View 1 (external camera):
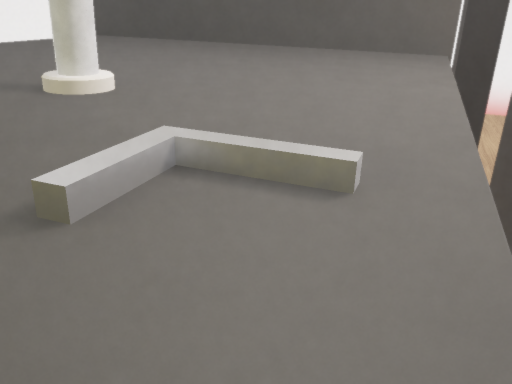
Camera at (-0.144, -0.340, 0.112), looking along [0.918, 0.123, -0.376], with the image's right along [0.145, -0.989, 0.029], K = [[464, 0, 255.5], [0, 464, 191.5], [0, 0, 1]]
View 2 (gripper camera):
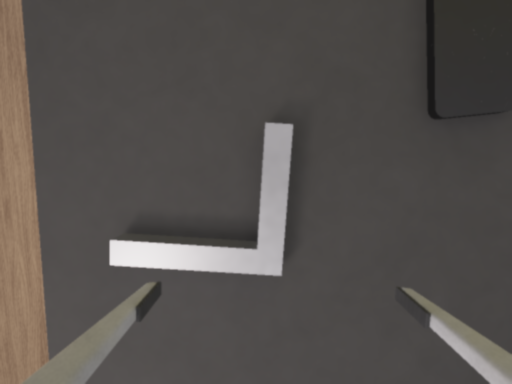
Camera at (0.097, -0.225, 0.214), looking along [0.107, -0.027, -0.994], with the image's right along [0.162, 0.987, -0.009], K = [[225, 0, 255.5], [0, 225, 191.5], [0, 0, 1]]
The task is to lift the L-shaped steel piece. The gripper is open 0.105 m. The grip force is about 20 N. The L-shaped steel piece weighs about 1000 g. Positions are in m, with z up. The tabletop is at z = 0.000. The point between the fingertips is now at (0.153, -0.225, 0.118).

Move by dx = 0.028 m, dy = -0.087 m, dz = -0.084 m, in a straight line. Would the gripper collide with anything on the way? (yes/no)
no

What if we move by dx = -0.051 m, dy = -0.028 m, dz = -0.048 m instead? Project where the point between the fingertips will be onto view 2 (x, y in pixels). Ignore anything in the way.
(216, 181)

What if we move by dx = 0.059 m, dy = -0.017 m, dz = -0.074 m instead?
(260, 312)

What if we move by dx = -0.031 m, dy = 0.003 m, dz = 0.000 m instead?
(273, 223)

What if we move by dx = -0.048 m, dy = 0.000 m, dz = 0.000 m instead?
(260, 184)

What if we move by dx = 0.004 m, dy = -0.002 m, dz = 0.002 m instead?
(275, 301)

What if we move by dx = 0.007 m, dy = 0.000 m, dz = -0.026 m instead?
(275, 277)

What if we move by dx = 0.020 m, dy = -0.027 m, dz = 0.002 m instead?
(226, 340)
